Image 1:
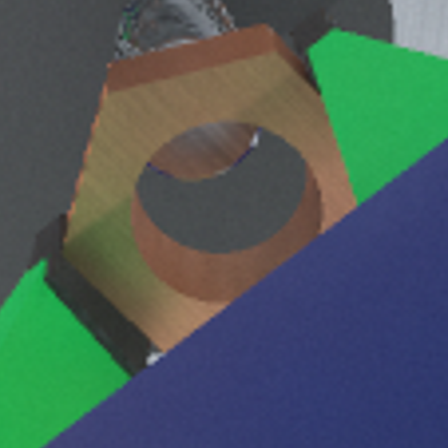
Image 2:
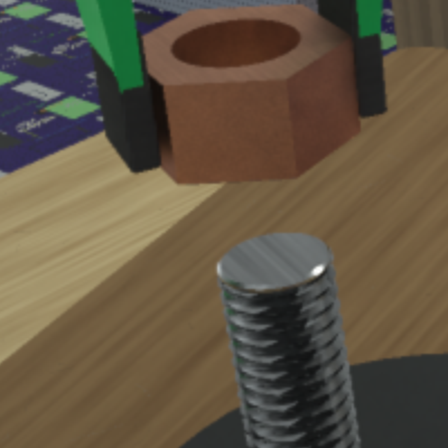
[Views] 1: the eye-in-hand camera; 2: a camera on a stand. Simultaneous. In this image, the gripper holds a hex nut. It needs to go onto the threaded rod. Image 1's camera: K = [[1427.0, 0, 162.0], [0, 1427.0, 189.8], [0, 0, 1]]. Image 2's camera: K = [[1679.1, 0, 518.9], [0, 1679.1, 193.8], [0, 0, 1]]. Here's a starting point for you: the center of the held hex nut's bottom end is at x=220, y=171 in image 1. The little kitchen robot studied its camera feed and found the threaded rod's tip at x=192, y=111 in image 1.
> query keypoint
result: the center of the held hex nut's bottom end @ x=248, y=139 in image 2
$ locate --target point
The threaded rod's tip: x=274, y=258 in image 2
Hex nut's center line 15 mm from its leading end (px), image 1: x=224, y=202
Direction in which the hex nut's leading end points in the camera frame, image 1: [0.00, -0.29, 0.96]
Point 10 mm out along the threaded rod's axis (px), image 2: x=266, y=214
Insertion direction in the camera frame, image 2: [0.08, 0.89, 0.45]
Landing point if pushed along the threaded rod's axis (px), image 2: x=266, y=250
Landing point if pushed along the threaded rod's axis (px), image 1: x=208, y=128

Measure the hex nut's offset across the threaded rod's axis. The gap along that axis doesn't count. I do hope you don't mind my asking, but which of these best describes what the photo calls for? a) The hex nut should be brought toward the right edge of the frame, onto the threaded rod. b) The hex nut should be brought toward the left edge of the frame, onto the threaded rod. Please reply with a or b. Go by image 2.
a

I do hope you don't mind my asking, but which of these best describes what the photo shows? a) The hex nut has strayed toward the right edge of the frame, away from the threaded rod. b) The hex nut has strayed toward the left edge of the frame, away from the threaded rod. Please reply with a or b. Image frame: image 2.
b

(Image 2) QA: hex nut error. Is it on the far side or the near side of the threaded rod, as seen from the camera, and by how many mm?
Far side, 3.6 mm

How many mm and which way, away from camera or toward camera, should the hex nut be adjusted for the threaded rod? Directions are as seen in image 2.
3.6 mm toward the camera.
